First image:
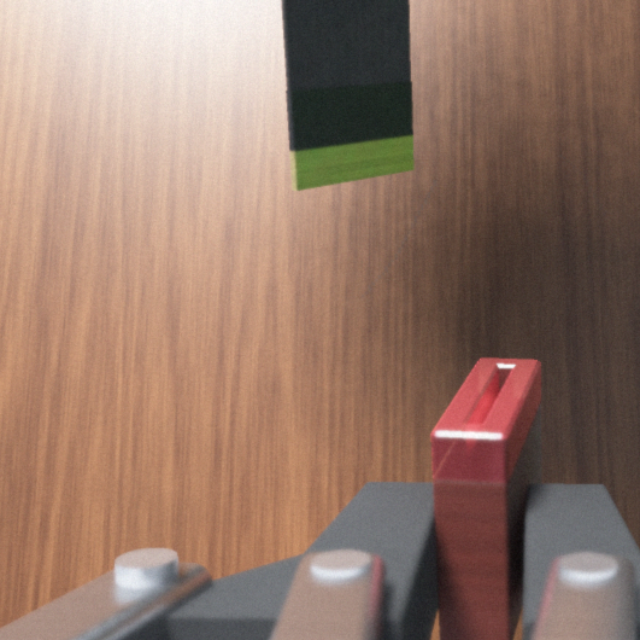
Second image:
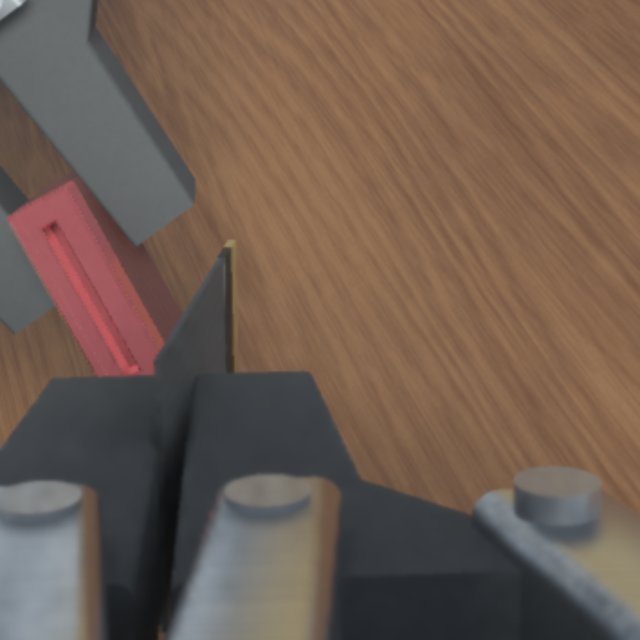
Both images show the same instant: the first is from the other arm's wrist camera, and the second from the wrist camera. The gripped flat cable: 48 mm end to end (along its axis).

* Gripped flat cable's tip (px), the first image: (356,179)
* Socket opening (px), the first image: (491,391)
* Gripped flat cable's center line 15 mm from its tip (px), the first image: (350,36)
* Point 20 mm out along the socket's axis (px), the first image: (487,207)
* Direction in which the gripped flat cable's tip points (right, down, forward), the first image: [-0.02, 0.94, 0.34]
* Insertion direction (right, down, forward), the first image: [0.01, 0.95, 0.30]
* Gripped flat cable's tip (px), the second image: (233,332)
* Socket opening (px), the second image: (90,300)
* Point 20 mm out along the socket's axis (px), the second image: (60,345)
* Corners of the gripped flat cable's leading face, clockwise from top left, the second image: (228,240), (235,240), (239,422), (232,422)
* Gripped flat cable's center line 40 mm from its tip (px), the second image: (176,461)
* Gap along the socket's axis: 21.9 mm
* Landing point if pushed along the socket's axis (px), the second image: (243,284)
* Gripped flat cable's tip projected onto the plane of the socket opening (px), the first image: (368,368)

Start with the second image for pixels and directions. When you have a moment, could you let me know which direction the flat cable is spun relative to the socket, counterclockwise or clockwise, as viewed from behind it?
Clockwise

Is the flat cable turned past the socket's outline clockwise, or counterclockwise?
clockwise

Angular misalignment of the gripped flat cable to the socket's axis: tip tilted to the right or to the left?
Right

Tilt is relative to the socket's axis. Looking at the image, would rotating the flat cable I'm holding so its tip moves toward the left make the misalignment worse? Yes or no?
No

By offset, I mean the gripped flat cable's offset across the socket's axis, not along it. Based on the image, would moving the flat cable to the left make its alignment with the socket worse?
No

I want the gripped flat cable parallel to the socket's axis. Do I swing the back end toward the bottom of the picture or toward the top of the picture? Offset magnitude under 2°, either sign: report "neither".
neither

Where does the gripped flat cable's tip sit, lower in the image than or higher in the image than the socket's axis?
Higher
